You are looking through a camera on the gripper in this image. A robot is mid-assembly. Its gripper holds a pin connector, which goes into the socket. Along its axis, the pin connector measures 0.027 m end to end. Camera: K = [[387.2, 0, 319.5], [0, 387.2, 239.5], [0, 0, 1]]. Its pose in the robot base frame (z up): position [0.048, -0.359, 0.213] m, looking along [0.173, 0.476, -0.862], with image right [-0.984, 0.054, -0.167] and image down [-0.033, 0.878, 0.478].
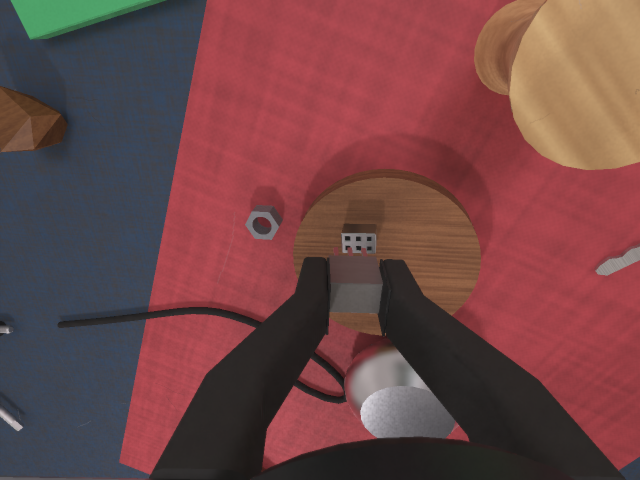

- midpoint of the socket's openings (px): [358, 243]
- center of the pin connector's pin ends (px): [349, 255]
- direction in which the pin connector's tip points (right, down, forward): [0.00, -0.46, 0.89]
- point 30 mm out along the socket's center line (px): [352, 280]
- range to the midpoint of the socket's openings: 18.2 cm
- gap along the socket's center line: 35.7 mm
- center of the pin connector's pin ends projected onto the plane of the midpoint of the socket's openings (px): [357, 214]
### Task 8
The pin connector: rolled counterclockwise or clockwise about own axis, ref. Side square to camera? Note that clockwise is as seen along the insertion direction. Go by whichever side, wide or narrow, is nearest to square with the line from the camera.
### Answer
clockwise
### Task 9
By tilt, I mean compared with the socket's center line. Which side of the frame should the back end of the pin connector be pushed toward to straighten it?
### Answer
Left
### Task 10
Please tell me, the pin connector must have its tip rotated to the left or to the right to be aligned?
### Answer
To the right.
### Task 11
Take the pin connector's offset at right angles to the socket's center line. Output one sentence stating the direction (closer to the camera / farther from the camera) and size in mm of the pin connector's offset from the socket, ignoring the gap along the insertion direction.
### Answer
The pin connector is 14.8 mm closer to the camera.
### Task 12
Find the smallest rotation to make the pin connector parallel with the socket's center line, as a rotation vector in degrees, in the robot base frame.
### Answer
[-1, 10, 0]
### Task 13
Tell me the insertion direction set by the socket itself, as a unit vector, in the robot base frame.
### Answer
[0.00, 0.00, -1.00]
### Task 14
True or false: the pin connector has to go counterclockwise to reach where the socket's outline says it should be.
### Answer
True.
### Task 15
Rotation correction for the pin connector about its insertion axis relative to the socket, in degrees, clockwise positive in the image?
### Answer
-6
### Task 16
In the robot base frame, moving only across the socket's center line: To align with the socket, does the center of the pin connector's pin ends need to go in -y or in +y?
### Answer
+y
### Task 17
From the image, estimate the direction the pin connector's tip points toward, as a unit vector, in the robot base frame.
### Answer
[0.17, 0.02, -0.99]
